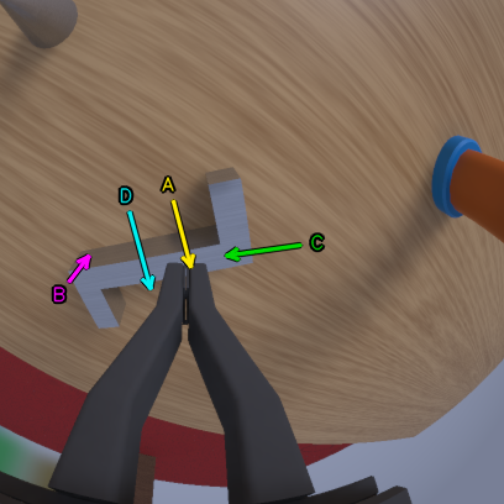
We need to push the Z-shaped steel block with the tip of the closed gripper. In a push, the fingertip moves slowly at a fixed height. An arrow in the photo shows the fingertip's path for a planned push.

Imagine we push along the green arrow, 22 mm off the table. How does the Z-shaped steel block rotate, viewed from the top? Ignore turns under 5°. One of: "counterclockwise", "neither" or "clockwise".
neither
